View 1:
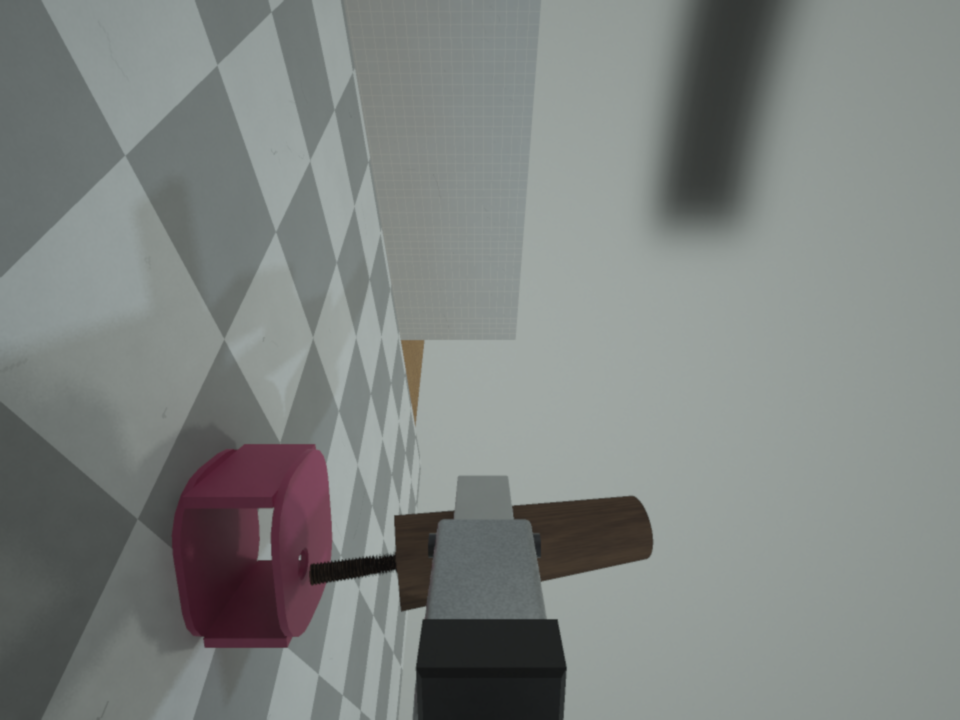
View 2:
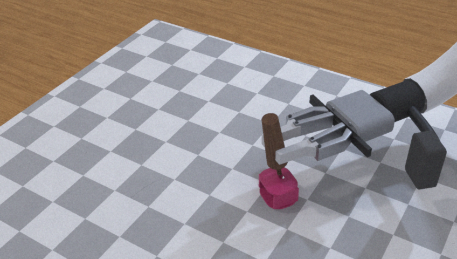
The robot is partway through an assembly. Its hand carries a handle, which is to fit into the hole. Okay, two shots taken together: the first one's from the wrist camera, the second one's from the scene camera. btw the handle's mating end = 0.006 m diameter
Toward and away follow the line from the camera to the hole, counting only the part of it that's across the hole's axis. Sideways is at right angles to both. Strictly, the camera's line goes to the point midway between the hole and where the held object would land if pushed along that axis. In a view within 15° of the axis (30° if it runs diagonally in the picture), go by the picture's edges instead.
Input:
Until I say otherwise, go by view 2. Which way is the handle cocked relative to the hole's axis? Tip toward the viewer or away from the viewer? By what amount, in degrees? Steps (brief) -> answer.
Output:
Tip at (279, 173)
50 mm back along its center line: (274, 147)
If it were straight, that would be at (280, 143)
The difference has a component of 3.5 px toward the viewer
At about 0.56 px/mm, that's 3.5 / 0.56 = 6.2 mm
Its tail end leans asin(6.2 / 50) = 7° that way, so its tip points away from the viewer
Final answer: 7 degrees away
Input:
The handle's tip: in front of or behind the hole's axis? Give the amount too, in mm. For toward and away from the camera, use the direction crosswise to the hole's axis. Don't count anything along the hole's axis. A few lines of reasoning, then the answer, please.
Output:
View 2: tip at (279, 173), hole at (281, 176)
View 1: tip at (310, 574), hole at (303, 563)
Let g be the gap along the axis, d the offset away from view 2's camera, and s the offset to the right in view 2
s ≈ -2.7 mm
In view 2 it looks 3.3 mm out along the axis: 0.71 g + 0.7 d = 3.3
In view 1 it looks 2.8 mm across the axis (down is positive): 1.0 d + 0.1 s = 2.8
Solving: g = 1.6 mm, d = 3.1 mm
Final answer: 3.1 mm behind
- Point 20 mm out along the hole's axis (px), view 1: (376, 563)
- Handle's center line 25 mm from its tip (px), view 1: (401, 561)
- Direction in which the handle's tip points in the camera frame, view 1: [-0.98, 0.08, -0.17]
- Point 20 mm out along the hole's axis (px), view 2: (282, 164)
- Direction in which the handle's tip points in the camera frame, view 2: [0.18, 0.68, 0.71]
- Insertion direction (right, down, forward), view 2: [0.03, 0.77, 0.64]
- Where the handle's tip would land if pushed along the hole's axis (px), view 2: (279, 174)
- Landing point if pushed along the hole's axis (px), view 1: (305, 574)
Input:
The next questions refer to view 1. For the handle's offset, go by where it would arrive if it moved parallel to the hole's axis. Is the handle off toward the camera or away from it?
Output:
away
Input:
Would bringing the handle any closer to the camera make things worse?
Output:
No
